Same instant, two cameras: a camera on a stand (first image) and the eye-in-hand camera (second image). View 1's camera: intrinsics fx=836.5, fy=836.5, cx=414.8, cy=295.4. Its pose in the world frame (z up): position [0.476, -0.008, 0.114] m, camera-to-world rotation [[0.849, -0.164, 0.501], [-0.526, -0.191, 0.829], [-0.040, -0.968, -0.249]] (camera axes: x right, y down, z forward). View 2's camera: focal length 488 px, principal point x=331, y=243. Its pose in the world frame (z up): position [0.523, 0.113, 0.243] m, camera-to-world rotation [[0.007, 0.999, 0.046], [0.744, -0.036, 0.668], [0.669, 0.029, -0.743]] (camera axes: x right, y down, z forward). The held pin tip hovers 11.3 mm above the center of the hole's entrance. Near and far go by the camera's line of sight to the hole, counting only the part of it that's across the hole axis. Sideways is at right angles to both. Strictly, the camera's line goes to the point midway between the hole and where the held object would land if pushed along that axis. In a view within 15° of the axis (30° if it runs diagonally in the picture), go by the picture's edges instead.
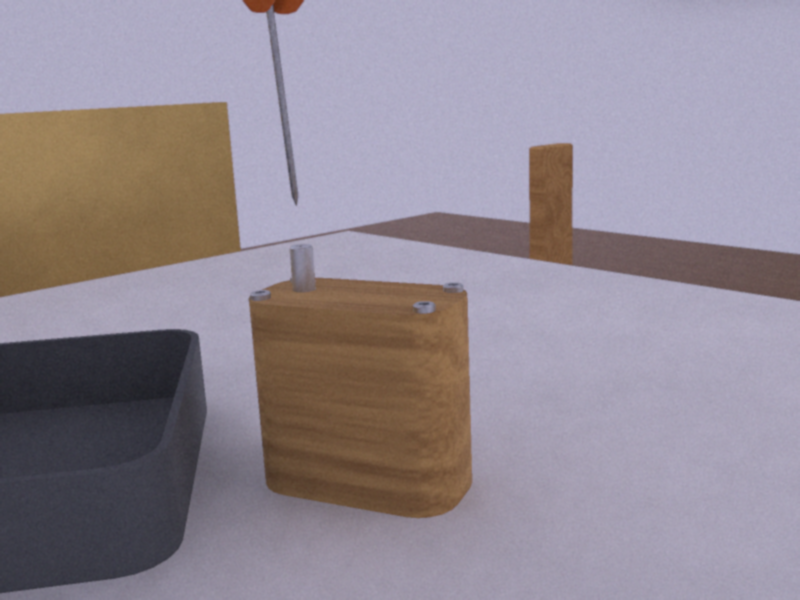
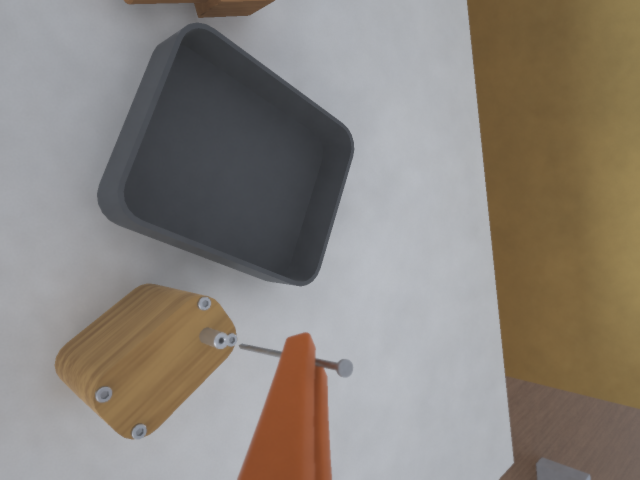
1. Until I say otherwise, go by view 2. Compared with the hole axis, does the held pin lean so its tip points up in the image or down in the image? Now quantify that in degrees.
Down, 3°
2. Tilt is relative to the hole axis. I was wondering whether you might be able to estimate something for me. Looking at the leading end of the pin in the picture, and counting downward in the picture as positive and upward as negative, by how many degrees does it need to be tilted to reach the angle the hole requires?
-3°
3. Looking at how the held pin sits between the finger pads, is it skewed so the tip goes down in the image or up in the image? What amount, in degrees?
Down, 12°
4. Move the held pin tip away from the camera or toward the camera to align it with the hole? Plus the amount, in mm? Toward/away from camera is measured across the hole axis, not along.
Toward, 1 mm
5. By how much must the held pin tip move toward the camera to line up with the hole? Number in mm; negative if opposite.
1
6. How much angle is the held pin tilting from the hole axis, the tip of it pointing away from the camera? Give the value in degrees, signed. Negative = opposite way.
13
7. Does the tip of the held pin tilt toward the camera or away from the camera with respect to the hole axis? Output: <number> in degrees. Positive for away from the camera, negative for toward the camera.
13
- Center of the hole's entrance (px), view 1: x=300, y=245
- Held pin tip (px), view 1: x=296, y=205
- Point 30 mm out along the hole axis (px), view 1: x=292, y=138
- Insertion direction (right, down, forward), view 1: [0.04, 0.97, 0.25]
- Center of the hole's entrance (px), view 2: x=222, y=341
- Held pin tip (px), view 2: x=238, y=345
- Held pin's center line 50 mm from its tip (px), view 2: x=298, y=358
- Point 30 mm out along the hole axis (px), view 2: x=264, y=356
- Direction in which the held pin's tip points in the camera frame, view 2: [-0.52, 0.10, 0.85]
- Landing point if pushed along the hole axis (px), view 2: x=224, y=340
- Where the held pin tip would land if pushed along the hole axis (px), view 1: x=299, y=245
